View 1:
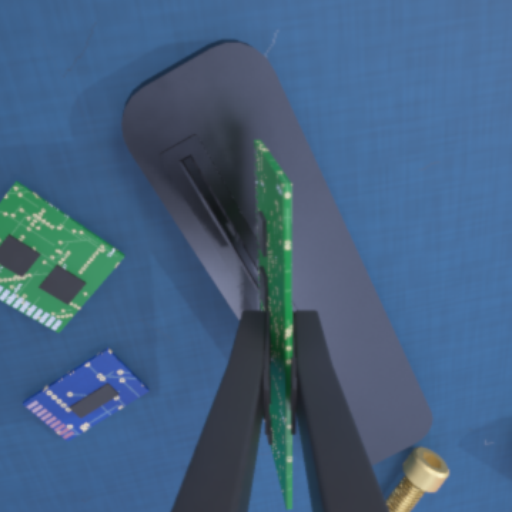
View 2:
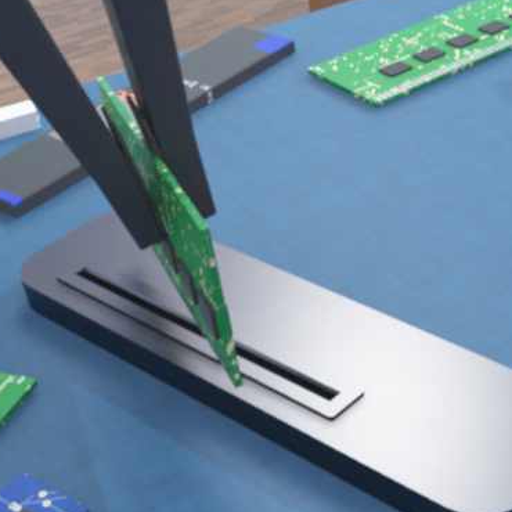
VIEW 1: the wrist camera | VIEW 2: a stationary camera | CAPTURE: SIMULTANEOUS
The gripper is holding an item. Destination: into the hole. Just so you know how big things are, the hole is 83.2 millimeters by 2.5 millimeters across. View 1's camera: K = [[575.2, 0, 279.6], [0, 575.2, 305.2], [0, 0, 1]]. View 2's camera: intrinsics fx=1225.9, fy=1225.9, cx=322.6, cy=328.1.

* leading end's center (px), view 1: [261, 295]
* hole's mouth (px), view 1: [261, 286]
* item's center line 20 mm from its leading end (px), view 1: [274, 333]
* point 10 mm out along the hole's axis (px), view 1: [267, 303]
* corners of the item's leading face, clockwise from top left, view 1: [253, 147], [260, 147], [268, 410], [262, 411]
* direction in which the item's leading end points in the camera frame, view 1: [-0.18, -0.47, 0.87]
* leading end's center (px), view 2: [180, 289]
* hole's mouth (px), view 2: [196, 328]
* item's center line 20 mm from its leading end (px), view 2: [161, 212]
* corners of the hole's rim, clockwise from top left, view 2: [80, 274], [88, 270], [333, 390], [325, 397]
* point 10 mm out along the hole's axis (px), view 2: [189, 292]
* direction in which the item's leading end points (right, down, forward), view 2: [0.13, 0.81, 0.57]
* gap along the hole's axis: 9.7 mm
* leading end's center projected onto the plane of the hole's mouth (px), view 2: [187, 324]
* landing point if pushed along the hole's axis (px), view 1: [255, 278]
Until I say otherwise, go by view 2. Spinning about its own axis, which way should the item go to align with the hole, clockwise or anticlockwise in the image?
It should go anticlockwise.
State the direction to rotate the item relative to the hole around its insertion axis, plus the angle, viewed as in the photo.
counterclockwise, 26°
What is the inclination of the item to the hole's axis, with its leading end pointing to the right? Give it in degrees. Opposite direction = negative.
1
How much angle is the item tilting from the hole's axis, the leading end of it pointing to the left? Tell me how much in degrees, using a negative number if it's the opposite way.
-1
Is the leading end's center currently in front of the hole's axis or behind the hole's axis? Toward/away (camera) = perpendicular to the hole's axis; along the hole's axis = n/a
behind
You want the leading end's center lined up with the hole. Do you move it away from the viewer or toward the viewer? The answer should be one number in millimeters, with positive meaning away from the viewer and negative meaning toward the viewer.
-2.2
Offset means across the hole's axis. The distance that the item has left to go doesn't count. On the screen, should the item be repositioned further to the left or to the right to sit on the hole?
It should be repositioned further to the right.
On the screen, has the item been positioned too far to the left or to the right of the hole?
It has been positioned too far to the left.
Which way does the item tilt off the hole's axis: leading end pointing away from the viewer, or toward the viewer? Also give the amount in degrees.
toward, 2 degrees
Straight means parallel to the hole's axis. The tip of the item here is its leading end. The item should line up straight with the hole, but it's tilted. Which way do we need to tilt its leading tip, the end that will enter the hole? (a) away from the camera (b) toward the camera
a
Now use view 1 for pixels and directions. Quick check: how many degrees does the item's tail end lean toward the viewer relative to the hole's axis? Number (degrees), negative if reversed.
2
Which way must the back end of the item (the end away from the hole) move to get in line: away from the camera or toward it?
Away from the camera
